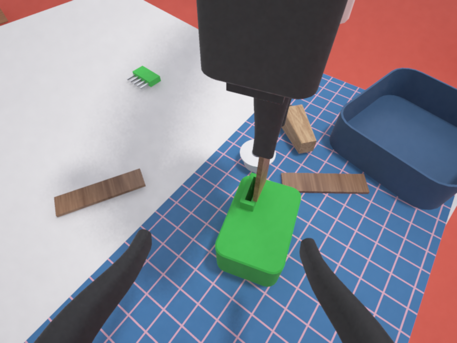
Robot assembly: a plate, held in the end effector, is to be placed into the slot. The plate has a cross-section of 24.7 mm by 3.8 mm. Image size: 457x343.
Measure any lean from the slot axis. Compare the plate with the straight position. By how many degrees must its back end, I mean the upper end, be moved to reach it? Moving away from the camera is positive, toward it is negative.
-2°
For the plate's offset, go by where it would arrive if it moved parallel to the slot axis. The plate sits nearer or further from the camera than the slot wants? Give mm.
Nearer, 1.7 mm.
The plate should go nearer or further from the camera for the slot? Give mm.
Further, 1.7 mm.
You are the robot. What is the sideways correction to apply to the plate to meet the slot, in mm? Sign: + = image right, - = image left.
-6.6 mm
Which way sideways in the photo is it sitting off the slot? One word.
right
